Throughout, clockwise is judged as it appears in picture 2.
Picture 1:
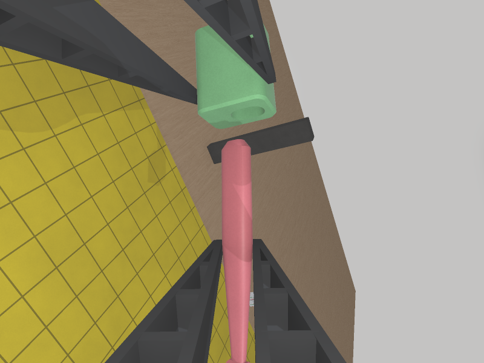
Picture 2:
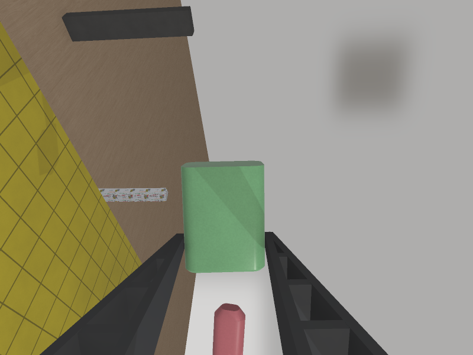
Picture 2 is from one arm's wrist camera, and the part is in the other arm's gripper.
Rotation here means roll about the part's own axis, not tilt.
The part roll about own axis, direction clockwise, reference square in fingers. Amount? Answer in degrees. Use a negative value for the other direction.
31.3
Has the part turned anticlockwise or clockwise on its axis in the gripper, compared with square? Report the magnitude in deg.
Clockwise, 31.3 deg
